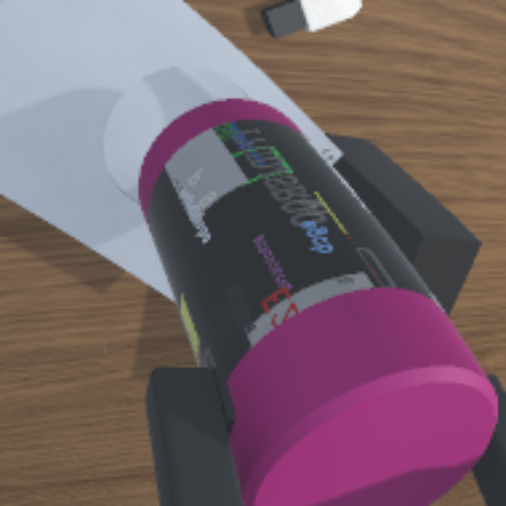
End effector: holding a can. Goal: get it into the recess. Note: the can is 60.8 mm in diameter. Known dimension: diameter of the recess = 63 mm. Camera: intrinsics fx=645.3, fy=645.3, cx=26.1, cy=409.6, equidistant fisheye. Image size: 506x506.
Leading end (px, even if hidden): (225, 179)
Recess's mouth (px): (183, 142)
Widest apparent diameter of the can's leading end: 164 px
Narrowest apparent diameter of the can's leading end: 139 px
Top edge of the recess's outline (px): (192, 65)
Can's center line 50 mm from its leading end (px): (277, 268)
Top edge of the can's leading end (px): (240, 102)
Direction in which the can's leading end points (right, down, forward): [-0.06, -0.76, 0.65]
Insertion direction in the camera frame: [-0.08, -0.71, 0.70]
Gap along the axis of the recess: 39.7 mm
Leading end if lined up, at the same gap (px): (216, 186)
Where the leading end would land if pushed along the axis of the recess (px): (191, 135)

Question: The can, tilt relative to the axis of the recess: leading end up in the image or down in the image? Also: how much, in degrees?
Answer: Up, 4 degrees

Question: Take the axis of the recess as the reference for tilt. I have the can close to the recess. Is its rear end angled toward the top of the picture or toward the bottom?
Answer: Bottom

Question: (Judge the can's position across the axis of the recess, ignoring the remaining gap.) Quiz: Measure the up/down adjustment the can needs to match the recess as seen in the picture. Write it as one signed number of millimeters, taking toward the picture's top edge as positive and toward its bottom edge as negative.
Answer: -3.1 mm

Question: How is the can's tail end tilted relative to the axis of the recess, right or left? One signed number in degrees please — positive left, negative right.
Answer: 1
